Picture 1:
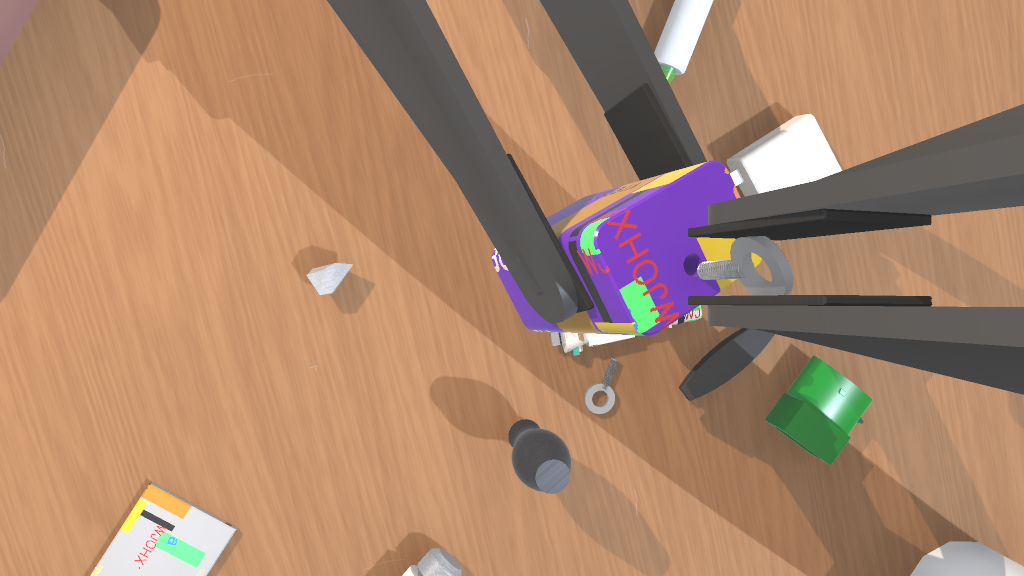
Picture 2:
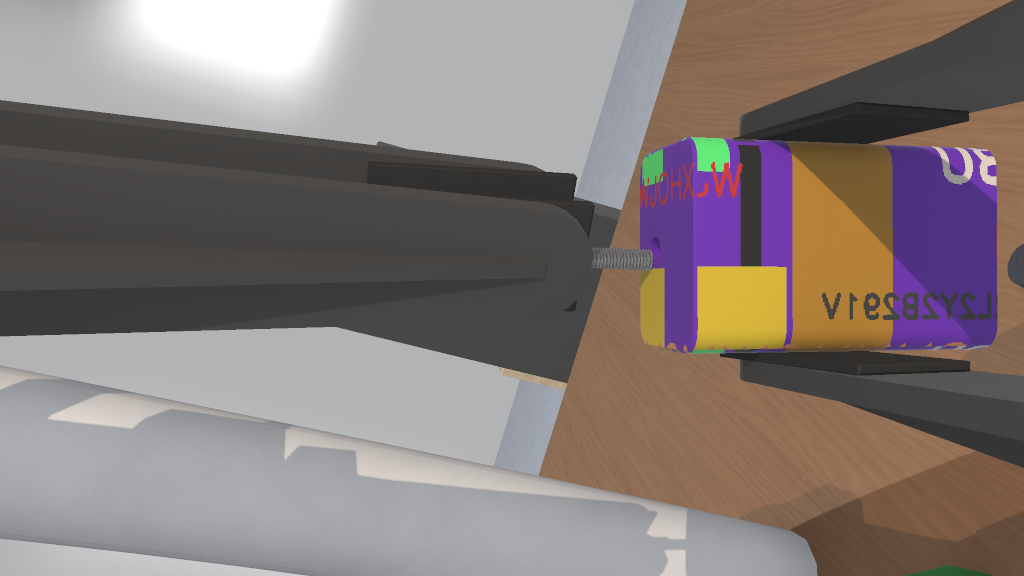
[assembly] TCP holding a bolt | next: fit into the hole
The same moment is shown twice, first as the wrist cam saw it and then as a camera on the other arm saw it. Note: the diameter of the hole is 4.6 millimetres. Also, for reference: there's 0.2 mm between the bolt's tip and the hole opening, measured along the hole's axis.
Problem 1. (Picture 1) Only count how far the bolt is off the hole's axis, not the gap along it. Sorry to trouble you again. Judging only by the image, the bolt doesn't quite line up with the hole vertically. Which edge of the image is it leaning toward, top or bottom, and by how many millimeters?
Bottom, 1 mm
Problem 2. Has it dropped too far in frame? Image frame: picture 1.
Yes
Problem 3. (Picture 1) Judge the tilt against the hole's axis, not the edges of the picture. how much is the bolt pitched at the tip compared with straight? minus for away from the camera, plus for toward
-2°
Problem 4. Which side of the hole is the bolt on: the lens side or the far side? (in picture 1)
the far side
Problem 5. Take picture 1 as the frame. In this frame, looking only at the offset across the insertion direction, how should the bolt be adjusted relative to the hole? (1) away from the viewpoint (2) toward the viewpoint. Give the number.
2
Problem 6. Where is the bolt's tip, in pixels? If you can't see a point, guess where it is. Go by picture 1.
(704, 270)
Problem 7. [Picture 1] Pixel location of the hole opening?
(693, 265)
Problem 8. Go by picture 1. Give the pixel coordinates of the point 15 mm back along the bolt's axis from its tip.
(748, 268)
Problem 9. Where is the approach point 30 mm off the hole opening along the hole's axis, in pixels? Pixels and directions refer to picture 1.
(790, 255)
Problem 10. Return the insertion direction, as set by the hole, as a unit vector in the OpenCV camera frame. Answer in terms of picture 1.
[-0.37, 0.04, 0.93]
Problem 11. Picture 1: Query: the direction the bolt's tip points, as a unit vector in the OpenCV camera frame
[-0.35, 0.02, 0.94]
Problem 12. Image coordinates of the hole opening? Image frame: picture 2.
(654, 249)
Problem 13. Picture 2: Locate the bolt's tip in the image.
(649, 260)
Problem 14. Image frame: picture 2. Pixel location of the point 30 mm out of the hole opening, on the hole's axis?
(494, 248)
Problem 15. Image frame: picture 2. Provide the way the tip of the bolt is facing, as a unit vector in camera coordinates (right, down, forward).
[0.98, 0.03, 0.21]
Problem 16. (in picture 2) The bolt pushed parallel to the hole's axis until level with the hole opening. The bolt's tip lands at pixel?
(650, 260)
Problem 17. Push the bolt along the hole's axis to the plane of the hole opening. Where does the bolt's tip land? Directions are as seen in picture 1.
(704, 270)
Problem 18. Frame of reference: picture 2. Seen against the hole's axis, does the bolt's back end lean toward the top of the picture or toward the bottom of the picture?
up
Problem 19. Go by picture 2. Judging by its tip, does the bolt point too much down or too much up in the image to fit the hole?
down
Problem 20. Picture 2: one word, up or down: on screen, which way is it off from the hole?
down
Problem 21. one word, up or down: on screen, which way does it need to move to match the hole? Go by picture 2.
up
